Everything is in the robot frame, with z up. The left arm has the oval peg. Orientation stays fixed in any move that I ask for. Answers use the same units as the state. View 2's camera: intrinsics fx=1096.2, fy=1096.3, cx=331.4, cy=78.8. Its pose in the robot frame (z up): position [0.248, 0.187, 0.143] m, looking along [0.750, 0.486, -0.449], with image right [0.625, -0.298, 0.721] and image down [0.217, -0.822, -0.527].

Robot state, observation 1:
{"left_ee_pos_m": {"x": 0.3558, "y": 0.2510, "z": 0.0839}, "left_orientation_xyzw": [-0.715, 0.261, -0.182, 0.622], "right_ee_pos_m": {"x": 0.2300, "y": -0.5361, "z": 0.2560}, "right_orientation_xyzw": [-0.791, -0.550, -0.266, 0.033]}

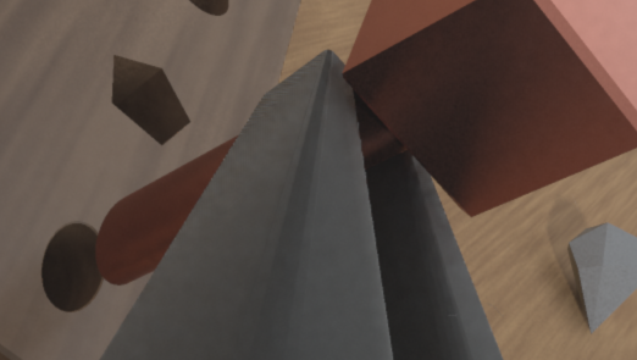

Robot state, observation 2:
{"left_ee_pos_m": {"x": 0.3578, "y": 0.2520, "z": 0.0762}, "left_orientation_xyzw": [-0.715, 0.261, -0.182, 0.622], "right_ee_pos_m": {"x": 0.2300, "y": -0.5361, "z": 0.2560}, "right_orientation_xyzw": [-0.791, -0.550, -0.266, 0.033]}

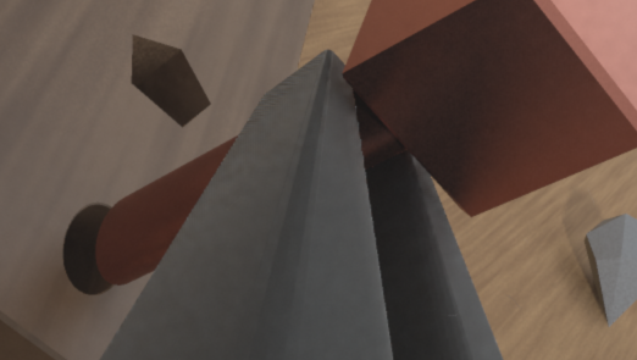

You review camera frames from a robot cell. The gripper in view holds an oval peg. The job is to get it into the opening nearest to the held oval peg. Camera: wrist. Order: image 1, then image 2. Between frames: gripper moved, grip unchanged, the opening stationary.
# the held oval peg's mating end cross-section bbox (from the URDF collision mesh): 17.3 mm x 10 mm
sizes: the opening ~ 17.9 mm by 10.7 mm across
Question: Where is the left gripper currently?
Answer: {"x": 0.3578, "y": 0.2520, "z": 0.0762}

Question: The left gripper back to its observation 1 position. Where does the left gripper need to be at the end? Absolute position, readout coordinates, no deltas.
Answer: {"x": 0.3558, "y": 0.2510, "z": 0.0839}

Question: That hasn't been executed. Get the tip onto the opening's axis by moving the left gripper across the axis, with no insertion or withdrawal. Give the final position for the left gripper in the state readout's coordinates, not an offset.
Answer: {"x": 0.3561, "y": 0.2530, "z": 0.0762}
